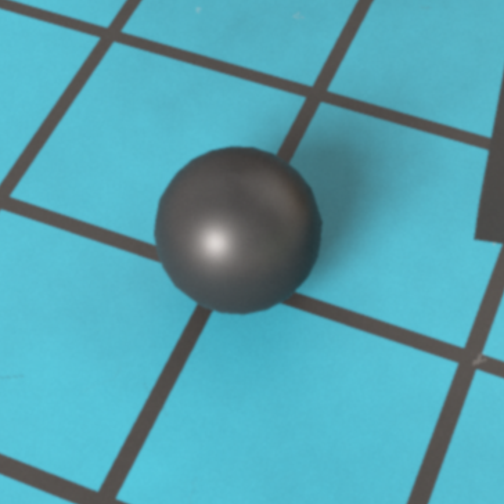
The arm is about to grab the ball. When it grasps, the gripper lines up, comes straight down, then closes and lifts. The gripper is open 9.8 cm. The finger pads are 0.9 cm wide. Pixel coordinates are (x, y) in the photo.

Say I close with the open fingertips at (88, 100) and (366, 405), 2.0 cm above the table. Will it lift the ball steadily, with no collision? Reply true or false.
true
